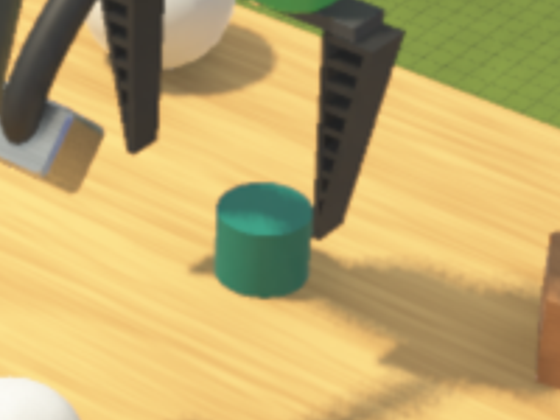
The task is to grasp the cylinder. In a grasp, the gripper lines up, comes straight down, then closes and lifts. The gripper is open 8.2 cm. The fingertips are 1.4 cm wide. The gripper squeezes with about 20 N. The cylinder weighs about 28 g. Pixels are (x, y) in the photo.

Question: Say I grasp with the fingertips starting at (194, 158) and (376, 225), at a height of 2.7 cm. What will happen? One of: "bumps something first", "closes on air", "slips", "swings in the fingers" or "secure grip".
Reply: slips
